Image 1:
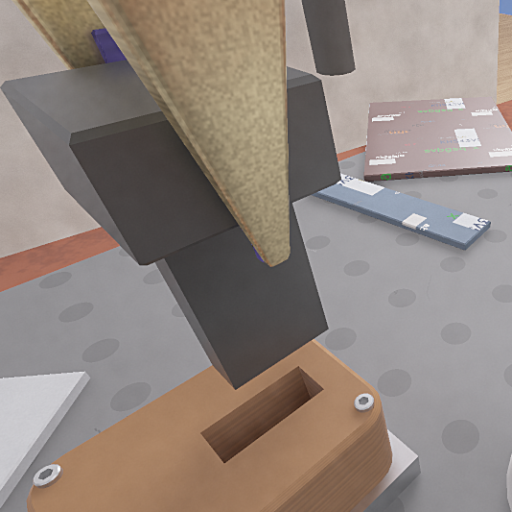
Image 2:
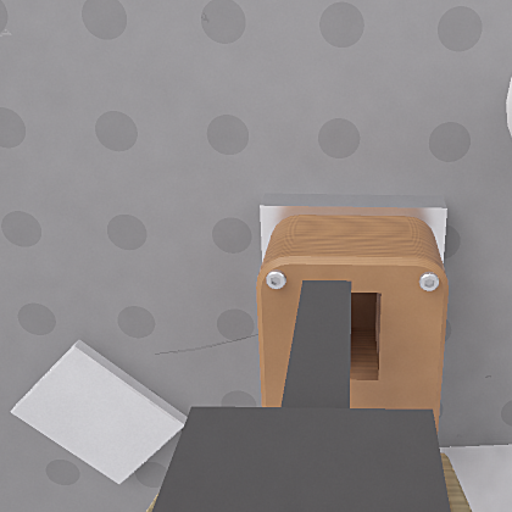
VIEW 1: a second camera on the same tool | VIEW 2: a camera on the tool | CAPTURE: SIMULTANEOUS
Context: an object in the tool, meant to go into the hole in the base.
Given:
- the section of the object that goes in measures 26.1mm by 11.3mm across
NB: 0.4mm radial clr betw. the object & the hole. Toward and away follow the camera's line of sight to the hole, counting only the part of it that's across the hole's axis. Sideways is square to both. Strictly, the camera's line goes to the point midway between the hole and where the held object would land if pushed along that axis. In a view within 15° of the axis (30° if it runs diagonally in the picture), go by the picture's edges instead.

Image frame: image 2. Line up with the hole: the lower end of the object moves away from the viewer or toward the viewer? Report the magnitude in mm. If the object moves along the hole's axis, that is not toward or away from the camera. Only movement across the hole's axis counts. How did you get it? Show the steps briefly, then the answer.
Image 2: leading end at (327, 327), hole at (356, 337)
Image 1: leading end at (274, 348), hole at (264, 410)
Let g be the gap along the axis, d the offset away from image 2's camera, and s the offset to the right in image 2
s ≈ -7.5 mm
In image 2 it looks -2.4 mm out along the axis: 0.59 g + 0.81 d + 0.03 s = -2.4
In image 1 it looks 13.0 mm out along the axis: 0.66 g - 0.13 d - 0.74 s = 13.0
Solving: g = 9.4 mm, d = -9.5 mm
Answer: 9.5 mm away
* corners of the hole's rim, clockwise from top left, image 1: (200, 432), (298, 366), (324, 389), (224, 463)
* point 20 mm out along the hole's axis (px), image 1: (238, 357)
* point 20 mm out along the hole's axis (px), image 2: (356, 391)
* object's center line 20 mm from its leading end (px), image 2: (322, 384)
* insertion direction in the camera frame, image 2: [0.00, -0.32, 0.95]
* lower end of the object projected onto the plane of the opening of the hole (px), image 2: (329, 304)
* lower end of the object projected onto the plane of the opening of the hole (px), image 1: (283, 371)

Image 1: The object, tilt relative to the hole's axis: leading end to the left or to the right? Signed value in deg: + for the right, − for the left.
0
